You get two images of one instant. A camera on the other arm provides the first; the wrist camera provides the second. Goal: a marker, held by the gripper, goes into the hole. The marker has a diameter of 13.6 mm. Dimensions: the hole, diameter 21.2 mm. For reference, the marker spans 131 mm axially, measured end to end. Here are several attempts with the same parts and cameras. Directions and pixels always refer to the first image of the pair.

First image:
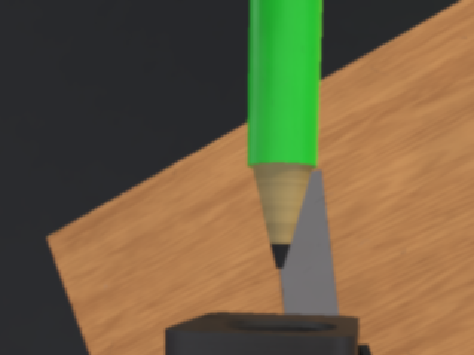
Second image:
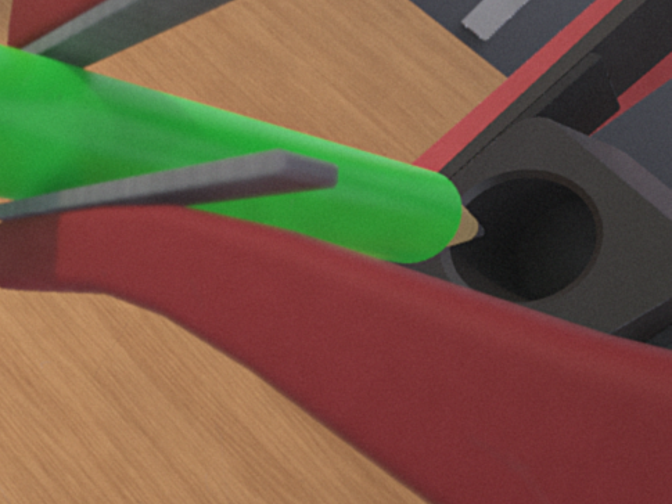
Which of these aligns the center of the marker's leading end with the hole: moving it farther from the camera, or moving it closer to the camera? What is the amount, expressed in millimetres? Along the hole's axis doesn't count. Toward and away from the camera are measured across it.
0.0 mm
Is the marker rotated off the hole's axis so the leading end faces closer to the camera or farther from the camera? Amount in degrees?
0 degrees
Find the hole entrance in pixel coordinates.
(278, 325)

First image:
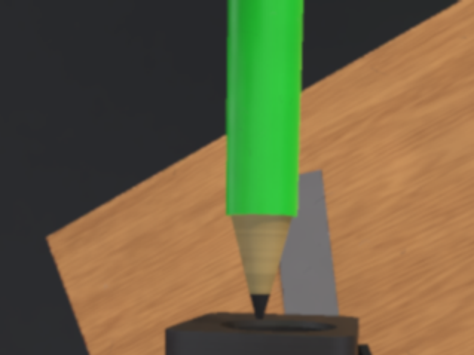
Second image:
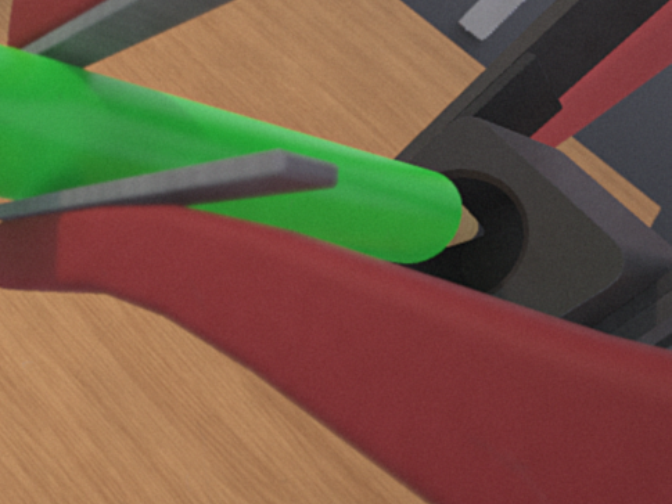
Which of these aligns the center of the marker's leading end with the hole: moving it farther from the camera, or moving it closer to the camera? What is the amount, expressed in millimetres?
4.3 mm farther
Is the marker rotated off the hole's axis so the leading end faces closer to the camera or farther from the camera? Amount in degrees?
0 degrees
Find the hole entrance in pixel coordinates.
(278, 325)

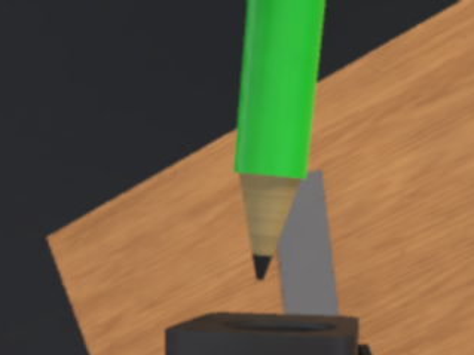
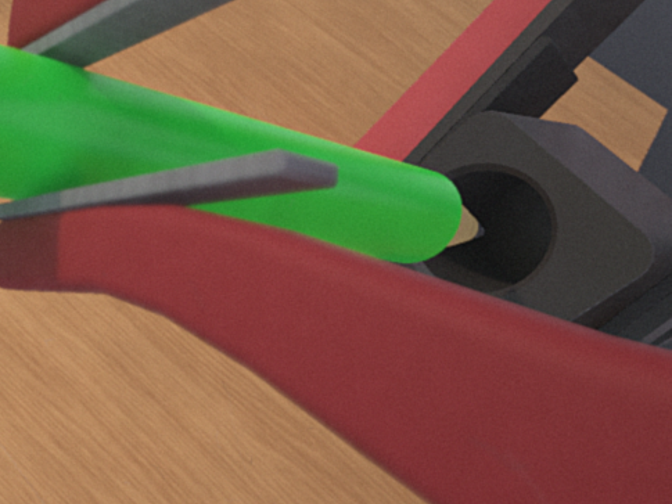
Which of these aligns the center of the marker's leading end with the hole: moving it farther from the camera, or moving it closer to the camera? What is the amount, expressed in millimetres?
3.2 mm farther
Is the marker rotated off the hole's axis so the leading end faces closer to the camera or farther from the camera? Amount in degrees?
5 degrees farther
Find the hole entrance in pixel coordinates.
(278, 325)

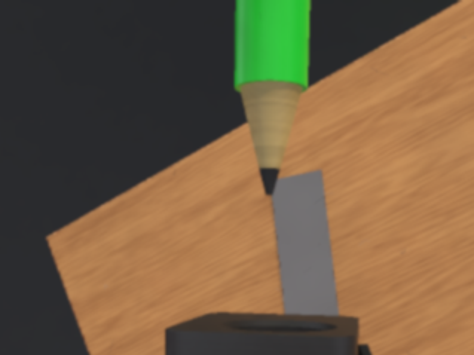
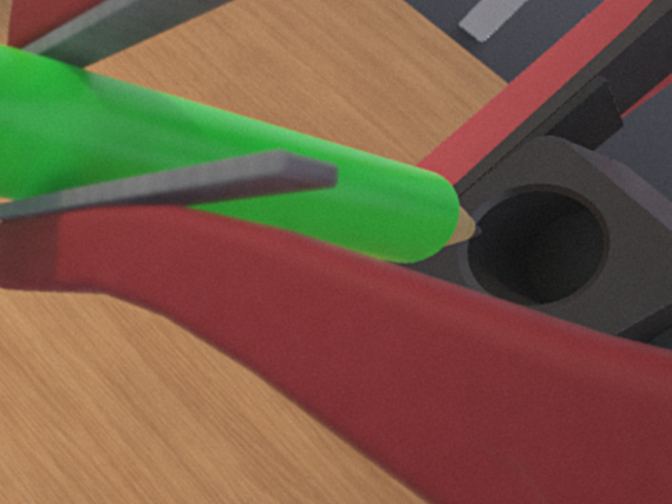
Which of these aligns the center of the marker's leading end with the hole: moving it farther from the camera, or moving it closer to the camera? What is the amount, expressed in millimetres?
2.0 mm farther
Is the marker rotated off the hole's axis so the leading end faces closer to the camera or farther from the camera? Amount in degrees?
0 degrees
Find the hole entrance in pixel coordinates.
(278, 325)

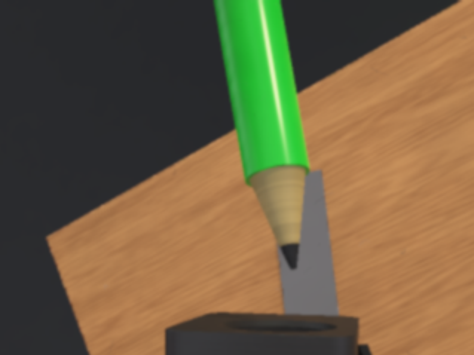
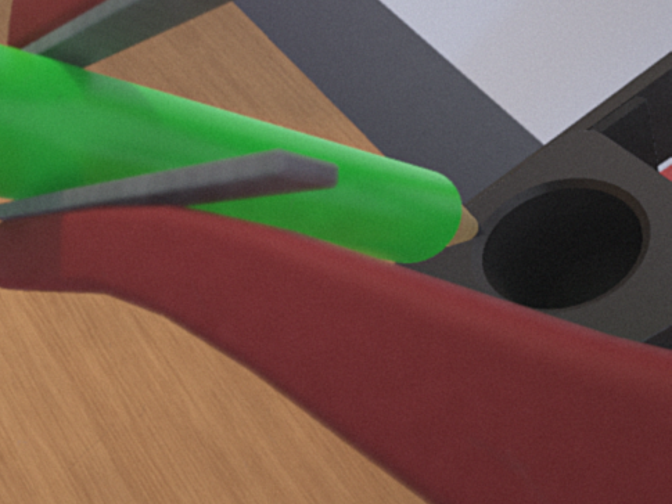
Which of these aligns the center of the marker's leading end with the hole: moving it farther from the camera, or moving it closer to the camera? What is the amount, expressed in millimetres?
5.0 mm closer
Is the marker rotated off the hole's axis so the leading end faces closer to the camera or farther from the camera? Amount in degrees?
12 degrees closer
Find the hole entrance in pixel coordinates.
(278, 325)
